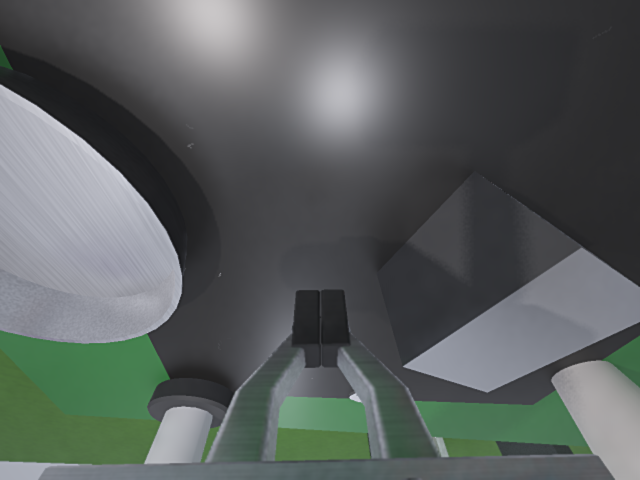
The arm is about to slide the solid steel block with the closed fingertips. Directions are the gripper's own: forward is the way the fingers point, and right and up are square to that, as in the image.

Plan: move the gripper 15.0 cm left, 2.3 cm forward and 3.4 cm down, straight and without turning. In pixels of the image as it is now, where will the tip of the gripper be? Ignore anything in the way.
(58, 314)

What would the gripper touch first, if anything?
Nothing
